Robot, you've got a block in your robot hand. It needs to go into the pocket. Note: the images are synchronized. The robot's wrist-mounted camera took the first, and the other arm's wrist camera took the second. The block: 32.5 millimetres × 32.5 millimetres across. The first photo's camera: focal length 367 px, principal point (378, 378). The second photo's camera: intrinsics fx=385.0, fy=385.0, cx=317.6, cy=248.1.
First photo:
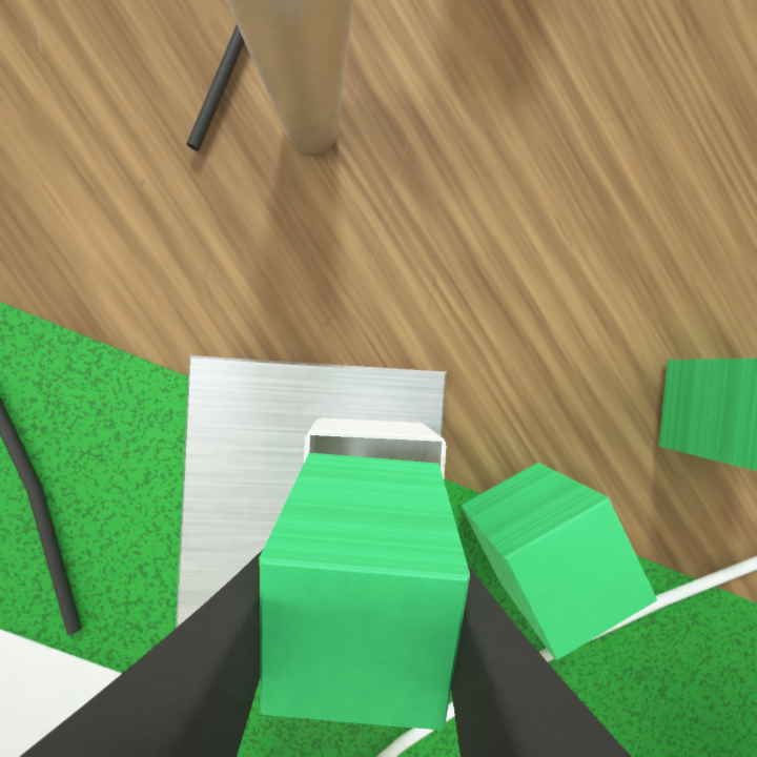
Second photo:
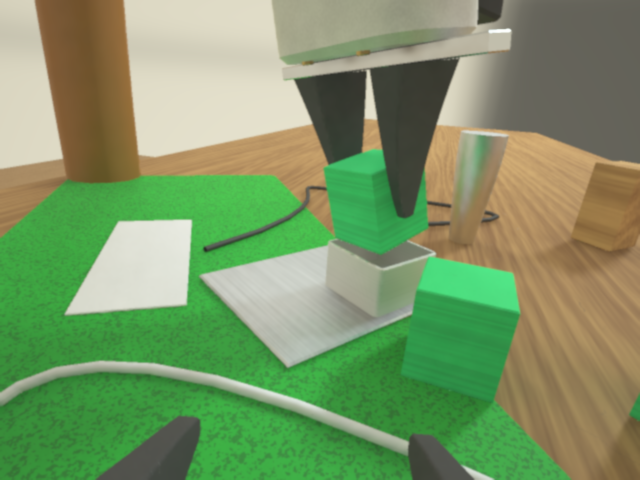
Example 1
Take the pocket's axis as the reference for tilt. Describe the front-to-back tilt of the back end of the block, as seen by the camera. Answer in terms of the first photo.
Leaning away from the camera
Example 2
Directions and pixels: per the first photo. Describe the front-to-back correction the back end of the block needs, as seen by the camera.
Leaning toward the camera
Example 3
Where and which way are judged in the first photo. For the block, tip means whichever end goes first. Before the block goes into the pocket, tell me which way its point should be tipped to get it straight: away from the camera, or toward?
Away
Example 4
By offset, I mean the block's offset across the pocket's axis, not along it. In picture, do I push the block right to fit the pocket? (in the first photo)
Yes
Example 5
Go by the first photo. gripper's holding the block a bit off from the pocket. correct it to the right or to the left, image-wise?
to the right
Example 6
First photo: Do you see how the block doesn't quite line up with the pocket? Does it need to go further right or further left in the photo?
It needs to go further right.
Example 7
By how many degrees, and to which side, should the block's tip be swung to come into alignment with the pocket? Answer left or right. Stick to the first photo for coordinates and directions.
8 degrees, left
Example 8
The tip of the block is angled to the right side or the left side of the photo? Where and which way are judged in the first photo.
It is angled to the right side.
